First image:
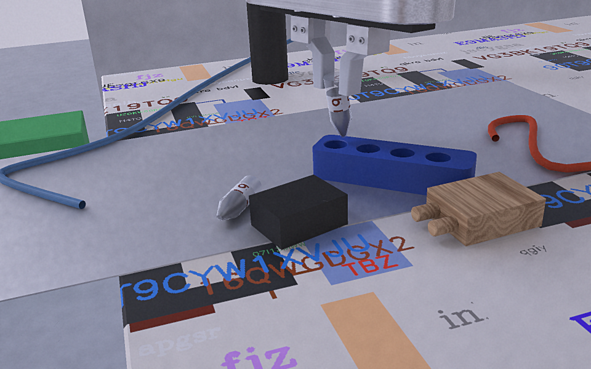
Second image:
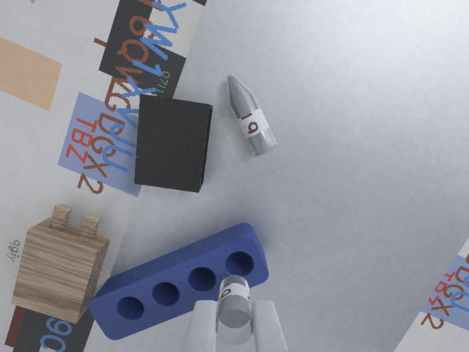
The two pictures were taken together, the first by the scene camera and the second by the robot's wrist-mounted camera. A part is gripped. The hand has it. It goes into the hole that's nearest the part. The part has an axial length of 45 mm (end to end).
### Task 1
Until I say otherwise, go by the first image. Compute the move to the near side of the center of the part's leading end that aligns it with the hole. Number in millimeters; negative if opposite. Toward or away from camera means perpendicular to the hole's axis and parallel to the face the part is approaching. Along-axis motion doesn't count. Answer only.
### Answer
1.6
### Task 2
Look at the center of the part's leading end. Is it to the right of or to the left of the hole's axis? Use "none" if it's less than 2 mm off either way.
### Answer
right
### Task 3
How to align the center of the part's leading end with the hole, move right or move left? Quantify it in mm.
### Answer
5.6 mm left
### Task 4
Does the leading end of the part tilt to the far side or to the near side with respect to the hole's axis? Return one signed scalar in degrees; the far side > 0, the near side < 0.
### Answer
7.2
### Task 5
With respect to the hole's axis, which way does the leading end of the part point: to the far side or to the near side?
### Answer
far side
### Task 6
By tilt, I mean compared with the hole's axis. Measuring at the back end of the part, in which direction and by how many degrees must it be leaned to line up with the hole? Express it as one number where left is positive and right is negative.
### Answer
-7.2°
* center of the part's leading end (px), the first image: (343, 136)
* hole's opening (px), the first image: (335, 143)
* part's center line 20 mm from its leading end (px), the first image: (339, 110)
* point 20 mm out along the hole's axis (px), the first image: (335, 116)
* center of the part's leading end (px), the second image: (234, 278)
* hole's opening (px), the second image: (239, 265)
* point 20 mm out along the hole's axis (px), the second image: (240, 286)
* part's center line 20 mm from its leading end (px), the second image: (234, 295)
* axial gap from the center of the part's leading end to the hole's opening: 4.9 mm
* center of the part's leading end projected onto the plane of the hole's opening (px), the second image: (234, 273)
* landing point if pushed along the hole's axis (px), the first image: (343, 142)
